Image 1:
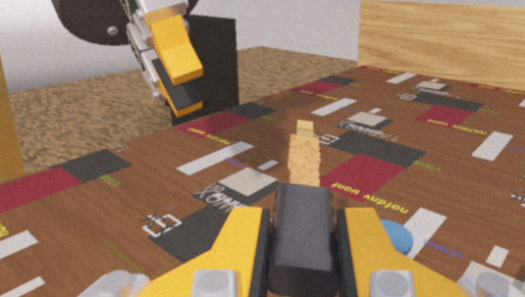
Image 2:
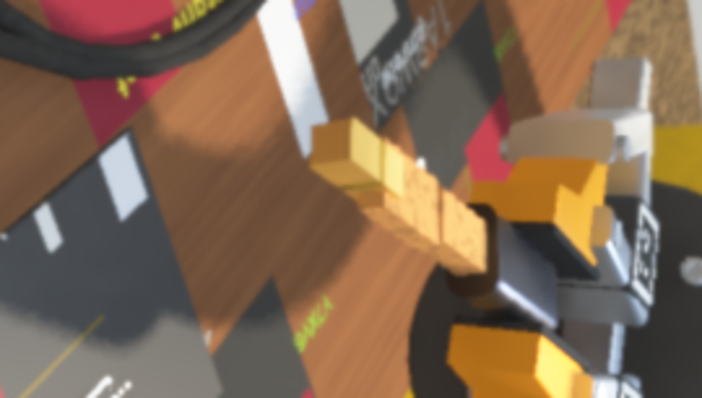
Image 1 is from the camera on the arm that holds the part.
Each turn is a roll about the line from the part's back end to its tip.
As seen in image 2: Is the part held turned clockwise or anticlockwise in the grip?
anticlockwise
